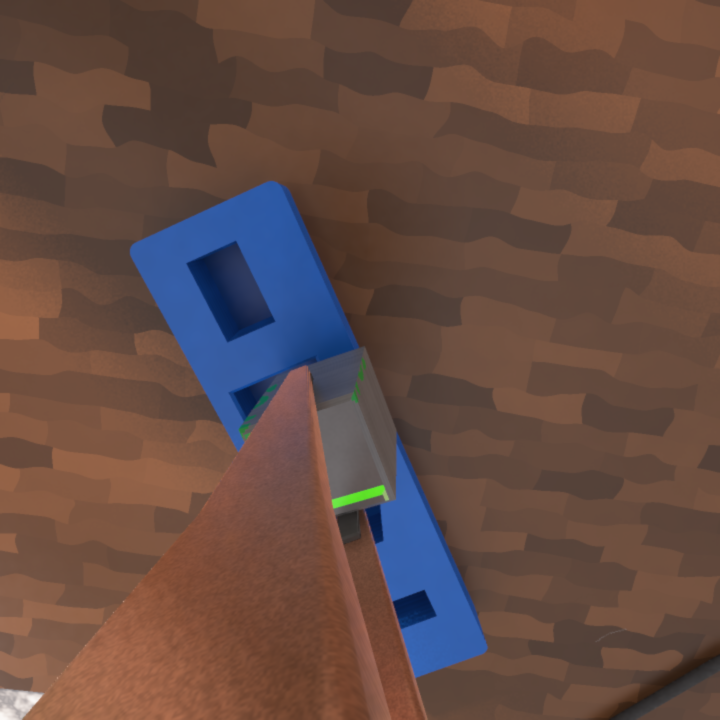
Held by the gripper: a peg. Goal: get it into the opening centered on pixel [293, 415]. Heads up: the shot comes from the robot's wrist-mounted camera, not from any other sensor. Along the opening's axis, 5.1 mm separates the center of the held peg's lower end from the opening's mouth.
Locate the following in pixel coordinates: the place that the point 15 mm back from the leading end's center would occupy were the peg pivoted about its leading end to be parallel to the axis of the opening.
[336, 424]

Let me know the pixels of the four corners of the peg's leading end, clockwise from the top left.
[283, 376], [362, 350], [391, 426], [314, 449]

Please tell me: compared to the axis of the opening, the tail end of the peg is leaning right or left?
Left

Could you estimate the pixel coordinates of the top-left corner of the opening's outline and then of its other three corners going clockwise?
[232, 393], [315, 358], [352, 436], [272, 469]

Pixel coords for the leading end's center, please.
[337, 401]

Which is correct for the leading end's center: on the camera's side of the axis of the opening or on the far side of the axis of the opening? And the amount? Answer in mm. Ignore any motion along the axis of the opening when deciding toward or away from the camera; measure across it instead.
8.0 mm to the camera's side

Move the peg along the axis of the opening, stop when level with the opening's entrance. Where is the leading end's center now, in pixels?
[338, 395]

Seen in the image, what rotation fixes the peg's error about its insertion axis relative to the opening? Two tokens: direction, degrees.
anticlockwise 3

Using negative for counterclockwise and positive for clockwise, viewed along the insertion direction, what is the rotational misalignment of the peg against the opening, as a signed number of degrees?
+3°

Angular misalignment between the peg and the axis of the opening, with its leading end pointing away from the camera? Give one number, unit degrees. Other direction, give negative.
-2

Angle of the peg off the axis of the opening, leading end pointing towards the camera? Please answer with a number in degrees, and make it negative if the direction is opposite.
2
